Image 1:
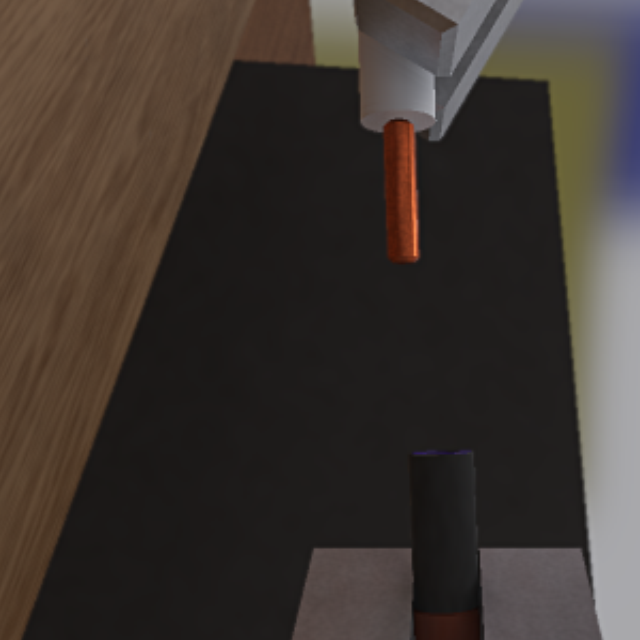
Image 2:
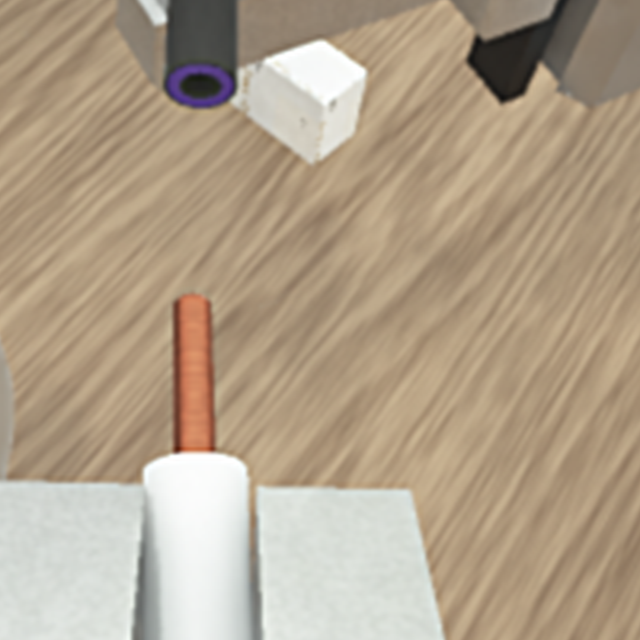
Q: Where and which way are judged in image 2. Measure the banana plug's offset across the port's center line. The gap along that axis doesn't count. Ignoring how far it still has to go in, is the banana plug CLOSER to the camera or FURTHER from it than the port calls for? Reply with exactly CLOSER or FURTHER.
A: FURTHER
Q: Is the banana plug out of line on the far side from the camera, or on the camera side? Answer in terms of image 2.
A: On the far side from the camera, 4.0 mm.
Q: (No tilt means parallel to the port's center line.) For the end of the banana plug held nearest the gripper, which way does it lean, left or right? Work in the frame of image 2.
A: right
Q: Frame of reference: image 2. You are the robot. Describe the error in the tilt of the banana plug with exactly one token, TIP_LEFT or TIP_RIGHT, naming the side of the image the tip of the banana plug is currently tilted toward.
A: TIP_LEFT
